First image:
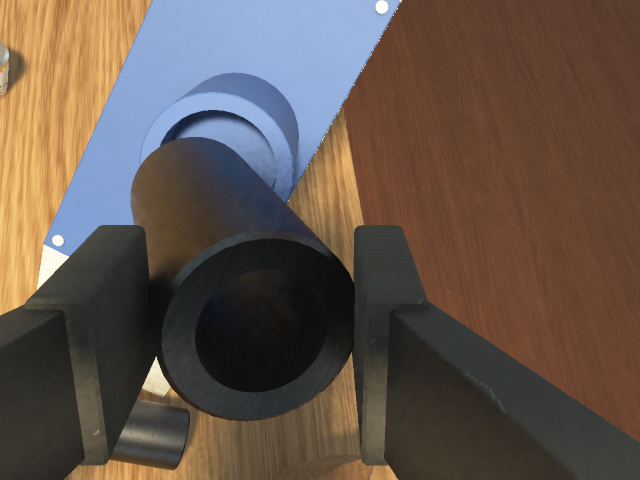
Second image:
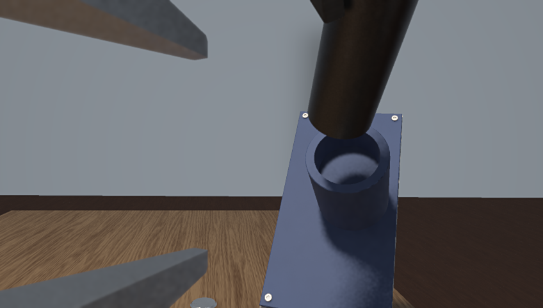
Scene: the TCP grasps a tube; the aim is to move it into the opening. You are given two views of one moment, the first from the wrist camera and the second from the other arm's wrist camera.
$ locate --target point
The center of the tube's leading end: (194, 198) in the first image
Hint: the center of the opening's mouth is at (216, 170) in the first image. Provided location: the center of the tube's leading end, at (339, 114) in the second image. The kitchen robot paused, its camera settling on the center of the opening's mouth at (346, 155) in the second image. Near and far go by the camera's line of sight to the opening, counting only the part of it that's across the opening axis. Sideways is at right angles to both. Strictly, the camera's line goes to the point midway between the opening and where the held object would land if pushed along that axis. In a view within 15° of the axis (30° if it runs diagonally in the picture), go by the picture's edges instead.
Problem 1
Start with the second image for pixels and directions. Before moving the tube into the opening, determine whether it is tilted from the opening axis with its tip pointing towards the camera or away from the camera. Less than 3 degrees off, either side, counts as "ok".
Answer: towards
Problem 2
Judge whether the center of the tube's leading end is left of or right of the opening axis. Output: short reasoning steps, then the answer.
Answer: Tip at (339, 114), opening at (346, 155)
Gap along the axis ≈ 38.6 mm
Pushed straight in, it lands at (345, 153)
Its miss has a component of 1.1 px left
Scale that way ≈ 1.69 px/mm
Offset = 1.1 / 1.69 = 0.7 mm
Final answer: left
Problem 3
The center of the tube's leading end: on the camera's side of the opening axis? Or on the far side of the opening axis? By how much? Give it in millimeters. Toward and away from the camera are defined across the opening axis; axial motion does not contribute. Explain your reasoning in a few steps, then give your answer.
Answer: The second image: tip at (339, 114), opening at (346, 155)
The first image: tip at (194, 198), opening at (216, 170)
Let g be the gap along the axis, d the offset away from the second image's camera, and s the offset to the right in the second image
s ≈ -0.6 mm
In the second image it looks 21.6 mm out along the axis: 0.52 g + 0.85 d = 21.6
In the first image it looks 9.6 mm out along the axis: 0.28 g - 0.92 d - 0.27 s = 9.6
Solving: g = 38.9 mm, d = 1.6 mm
Final answer: 1.6 mm to the far side
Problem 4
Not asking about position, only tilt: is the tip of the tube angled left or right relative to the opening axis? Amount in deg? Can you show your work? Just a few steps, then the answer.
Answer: Tip at (339, 114)
50 mm back along its center line: (362, 32)
If it were straight, that would be at (329, 42)
The difference has a component of 34.9 px right
At about 2.44 px/mm, that's 34.9 / 2.44 = 14.3 mm
Its tail end leans asin(14.3 / 50) = 17° that way, so its tip points left
Final answer: 17 degrees left
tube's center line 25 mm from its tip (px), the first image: (208, 226)
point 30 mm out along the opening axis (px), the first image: (201, 196)
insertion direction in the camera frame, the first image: [0.00, -0.34, 0.94]
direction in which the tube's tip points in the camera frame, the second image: [-0.06, 0.62, 0.78]
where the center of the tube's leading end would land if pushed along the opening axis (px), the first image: (215, 165)
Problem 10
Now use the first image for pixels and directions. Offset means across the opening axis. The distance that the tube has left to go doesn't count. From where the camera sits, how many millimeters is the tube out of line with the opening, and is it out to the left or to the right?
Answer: 1.1 mm, to the left
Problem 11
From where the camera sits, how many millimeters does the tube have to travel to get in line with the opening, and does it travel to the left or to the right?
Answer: 1.1 mm, to the right
